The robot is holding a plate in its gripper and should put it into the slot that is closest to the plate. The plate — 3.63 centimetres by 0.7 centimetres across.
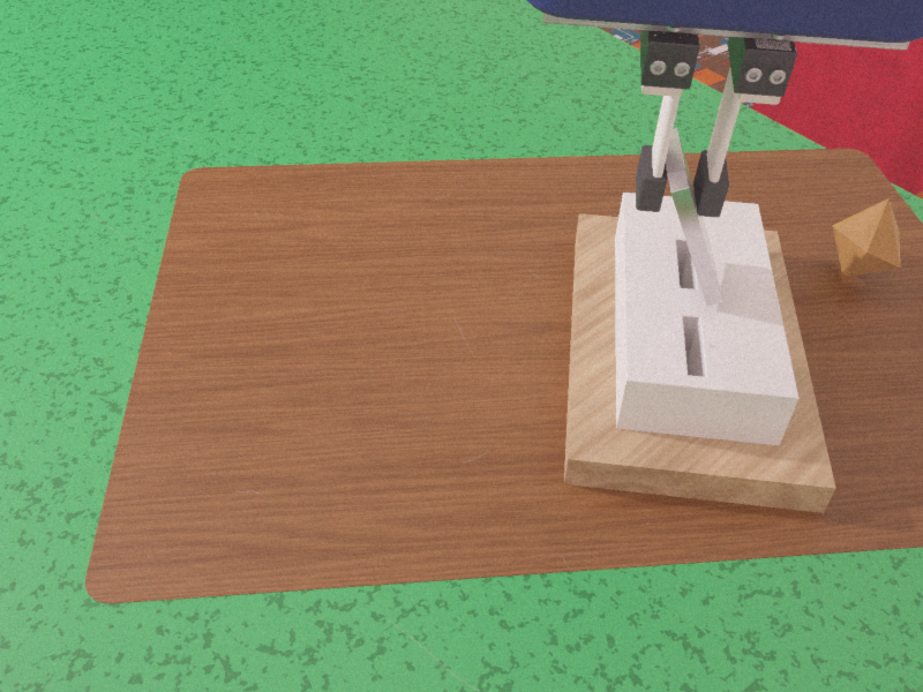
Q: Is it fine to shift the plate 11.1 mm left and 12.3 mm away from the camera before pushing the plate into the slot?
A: Not yet. Swing the plate's top 21 degrees right and 15 degrees away from the camera, pivoting on its leading end. Twist it 4 degrees clockwise, as seen from its top. Then make that move, and guide it straight in.
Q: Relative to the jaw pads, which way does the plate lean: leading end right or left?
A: right
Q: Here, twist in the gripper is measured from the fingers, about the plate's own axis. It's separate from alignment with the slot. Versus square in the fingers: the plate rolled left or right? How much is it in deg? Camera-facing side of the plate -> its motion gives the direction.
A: right, 6 degrees
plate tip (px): x=708, y=274
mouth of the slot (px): x=686, y=262
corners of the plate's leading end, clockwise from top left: x=695, y=247, x=710, y=243, x=723, y=302, x=707, y=306
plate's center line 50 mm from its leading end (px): x=684, y=195
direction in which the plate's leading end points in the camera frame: [0.39, 0.59, 0.71]
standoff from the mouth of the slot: 5.7 mm
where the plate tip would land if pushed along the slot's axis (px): x=706, y=284
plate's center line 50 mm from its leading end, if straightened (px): x=735, y=178
